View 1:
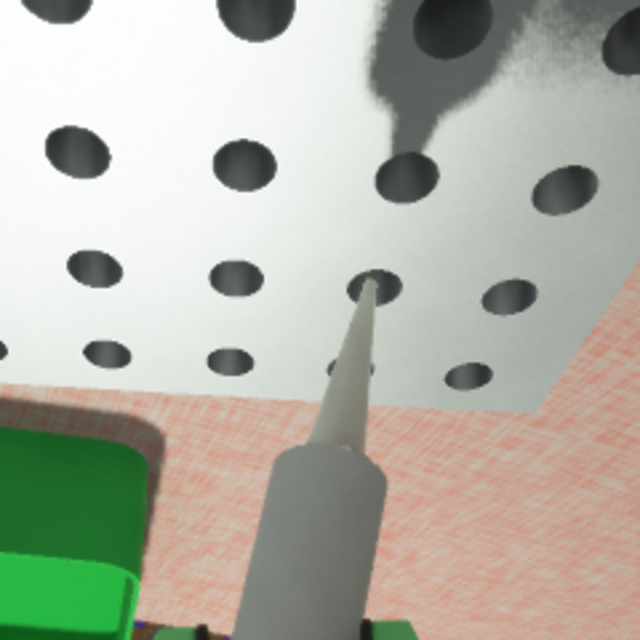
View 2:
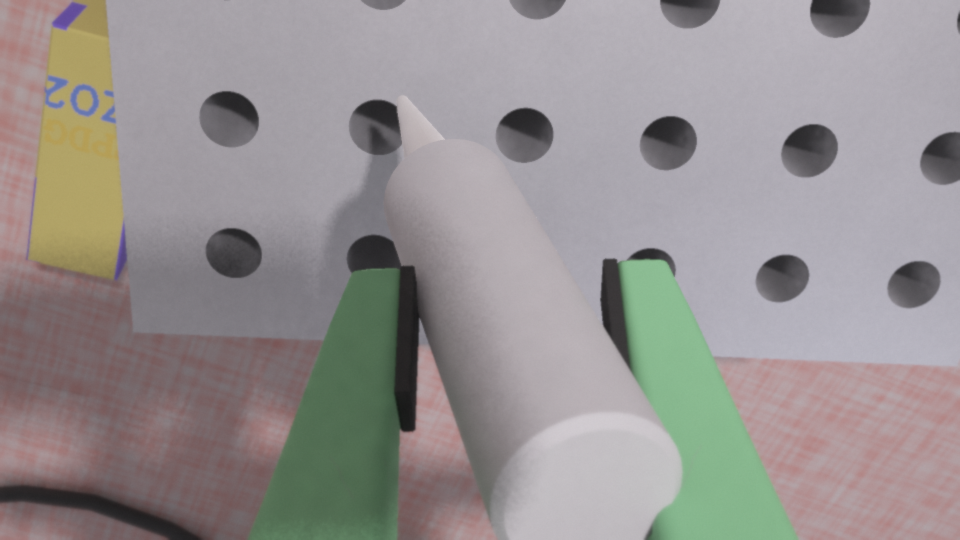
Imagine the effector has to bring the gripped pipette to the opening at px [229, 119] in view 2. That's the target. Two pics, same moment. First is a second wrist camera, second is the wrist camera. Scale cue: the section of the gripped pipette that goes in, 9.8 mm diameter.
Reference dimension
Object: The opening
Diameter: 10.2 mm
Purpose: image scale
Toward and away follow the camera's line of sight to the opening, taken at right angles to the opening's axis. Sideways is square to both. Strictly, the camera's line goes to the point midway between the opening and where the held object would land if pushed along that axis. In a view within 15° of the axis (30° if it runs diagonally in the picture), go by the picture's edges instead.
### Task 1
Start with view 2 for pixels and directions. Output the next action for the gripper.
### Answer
Swing the gripped pipette's back end 11° left, pivoting on its tip. Move the gripped pipette 25.9 mm left and 17.4 mm to the far side. Then slide it straight in.
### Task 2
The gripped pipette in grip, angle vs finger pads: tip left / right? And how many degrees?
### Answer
13° left
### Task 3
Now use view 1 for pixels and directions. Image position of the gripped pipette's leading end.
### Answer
(370, 283)
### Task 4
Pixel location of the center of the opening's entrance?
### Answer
(564, 191)
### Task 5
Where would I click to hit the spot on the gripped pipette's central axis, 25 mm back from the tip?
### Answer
(344, 409)
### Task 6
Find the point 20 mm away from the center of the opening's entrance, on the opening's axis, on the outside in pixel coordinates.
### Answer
(576, 295)
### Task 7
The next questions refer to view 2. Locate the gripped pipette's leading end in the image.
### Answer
(402, 101)
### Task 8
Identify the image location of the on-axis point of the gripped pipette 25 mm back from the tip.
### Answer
(431, 163)
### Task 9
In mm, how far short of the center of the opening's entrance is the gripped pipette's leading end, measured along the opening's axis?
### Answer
12.7 mm
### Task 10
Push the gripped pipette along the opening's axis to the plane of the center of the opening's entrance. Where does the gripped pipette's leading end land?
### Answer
(404, 78)
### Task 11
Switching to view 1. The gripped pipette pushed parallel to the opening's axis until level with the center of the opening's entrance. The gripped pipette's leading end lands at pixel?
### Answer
(369, 220)
